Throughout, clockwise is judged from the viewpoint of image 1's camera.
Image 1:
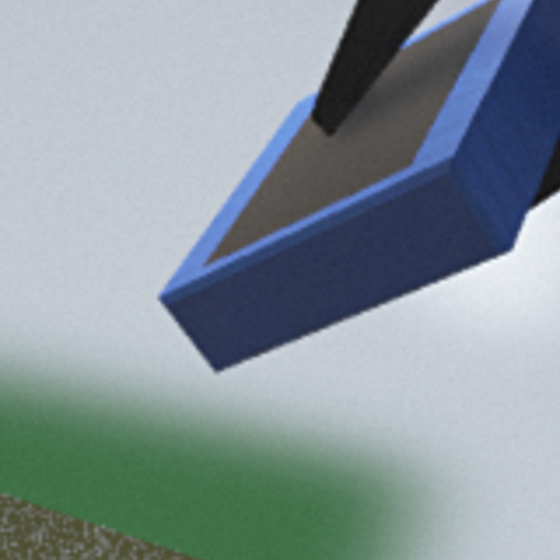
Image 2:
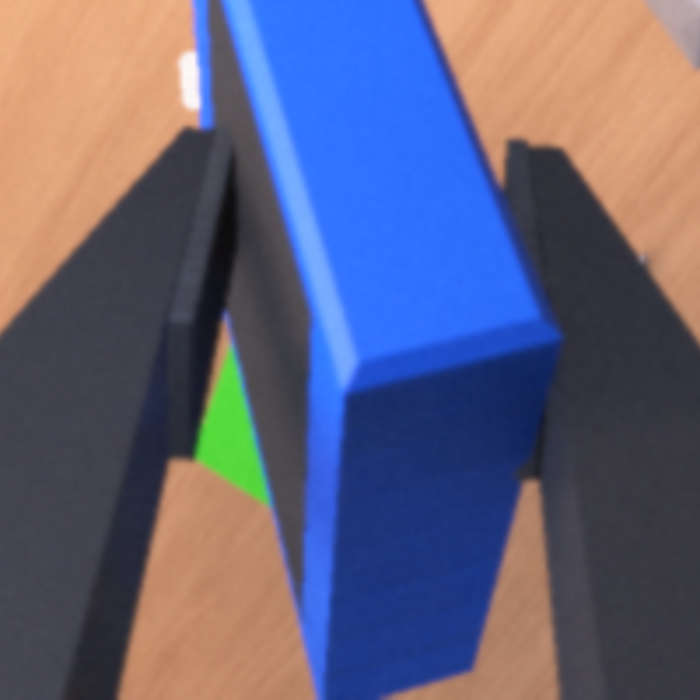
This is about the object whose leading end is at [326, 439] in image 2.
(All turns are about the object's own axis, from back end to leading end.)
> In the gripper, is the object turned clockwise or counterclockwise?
Clockwise

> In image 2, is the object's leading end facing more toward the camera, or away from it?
Away
